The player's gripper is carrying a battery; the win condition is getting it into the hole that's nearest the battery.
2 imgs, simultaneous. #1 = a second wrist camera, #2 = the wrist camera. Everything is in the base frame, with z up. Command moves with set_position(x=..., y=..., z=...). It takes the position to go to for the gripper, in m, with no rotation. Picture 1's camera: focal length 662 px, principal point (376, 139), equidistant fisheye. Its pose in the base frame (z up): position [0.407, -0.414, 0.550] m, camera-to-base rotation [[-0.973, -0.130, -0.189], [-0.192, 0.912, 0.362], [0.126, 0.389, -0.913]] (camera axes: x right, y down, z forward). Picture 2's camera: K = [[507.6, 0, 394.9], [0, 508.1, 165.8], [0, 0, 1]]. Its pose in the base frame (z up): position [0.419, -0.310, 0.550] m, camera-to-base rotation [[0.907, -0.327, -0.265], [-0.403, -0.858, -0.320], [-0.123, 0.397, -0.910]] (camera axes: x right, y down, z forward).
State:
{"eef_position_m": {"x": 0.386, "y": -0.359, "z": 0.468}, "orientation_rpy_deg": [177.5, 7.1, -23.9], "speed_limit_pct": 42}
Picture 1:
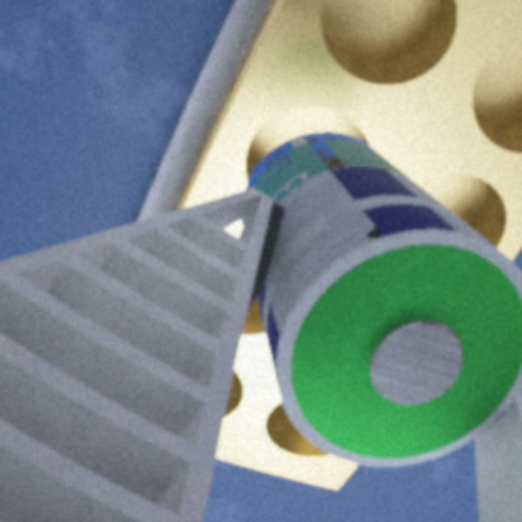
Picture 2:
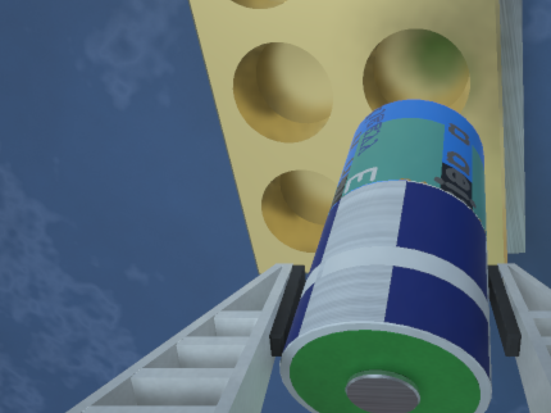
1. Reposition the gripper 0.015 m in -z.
set_position(x=0.386, y=-0.359, z=0.453)
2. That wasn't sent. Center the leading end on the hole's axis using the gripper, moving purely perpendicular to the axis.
set_position(x=0.386, y=-0.350, z=0.468)
